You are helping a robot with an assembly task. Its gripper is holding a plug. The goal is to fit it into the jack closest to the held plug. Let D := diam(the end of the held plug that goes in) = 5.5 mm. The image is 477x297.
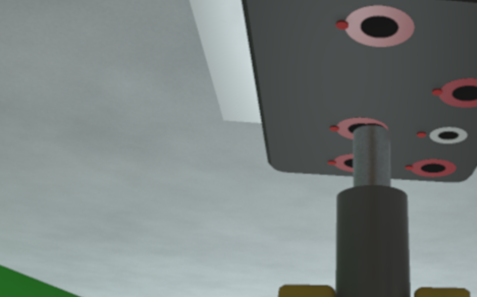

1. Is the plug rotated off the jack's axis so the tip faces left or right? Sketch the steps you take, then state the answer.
Tip at (371, 128)
20 mm back along its center line: (372, 258)
If it were straight, that would be at (366, 258)
The difference has a component of 5.8 px right
At about 7.23 px/mm, that's 5.8 / 7.23 = 0.8 mm
Its tail end leans asin(0.8 / 20) = 2° that way, so its tip points left
So: Left
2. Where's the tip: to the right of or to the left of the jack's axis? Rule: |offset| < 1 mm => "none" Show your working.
Tip at (371, 128), jack at (379, 26)
Gap along the axis ≈ 17.9 mm
Pushed straight in, it lands at (374, 27)
Its miss has a component of 4.5 px left
Scale that way ≈ 6.29 px/mm
Offset = 4.5 / 6.29 = 0.7 mm
So: none
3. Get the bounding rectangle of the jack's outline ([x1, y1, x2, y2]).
[360, 15, 398, 38]
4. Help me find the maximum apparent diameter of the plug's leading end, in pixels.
26
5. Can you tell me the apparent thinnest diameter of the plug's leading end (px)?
11
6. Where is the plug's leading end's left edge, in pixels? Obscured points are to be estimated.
(358, 128)
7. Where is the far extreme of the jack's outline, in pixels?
(379, 38)
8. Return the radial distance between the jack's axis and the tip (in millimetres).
0.7
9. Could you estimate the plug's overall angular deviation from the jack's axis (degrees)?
2
